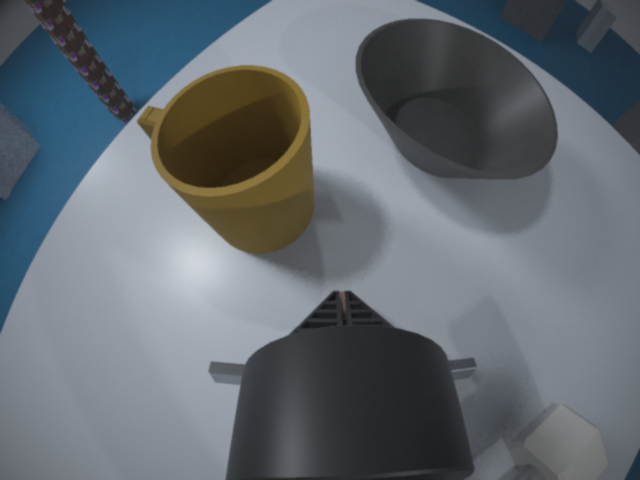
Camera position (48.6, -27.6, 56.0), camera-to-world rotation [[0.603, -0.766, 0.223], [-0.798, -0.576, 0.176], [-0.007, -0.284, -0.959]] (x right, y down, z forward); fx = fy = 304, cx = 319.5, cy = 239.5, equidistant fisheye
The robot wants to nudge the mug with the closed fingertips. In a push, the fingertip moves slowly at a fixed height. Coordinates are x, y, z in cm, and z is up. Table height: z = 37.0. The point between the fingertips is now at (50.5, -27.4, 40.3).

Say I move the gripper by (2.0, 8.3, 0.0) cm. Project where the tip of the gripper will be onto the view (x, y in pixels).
(247, 181)

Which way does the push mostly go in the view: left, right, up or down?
up

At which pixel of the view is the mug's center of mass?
(240, 172)

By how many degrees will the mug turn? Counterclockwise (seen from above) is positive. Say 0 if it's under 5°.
0

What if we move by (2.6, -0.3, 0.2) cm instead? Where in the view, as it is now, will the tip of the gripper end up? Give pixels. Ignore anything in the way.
(376, 258)

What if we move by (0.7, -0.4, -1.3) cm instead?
(353, 291)

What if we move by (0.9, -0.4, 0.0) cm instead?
(358, 285)

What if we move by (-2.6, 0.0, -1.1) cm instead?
(312, 334)

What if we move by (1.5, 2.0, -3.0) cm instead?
(327, 262)
